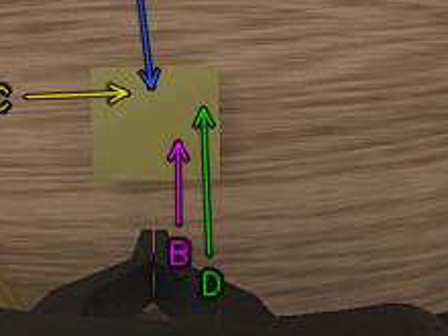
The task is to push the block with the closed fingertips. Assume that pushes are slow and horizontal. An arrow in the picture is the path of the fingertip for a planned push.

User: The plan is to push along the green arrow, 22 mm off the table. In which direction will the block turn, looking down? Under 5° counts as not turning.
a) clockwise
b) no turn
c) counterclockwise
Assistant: c
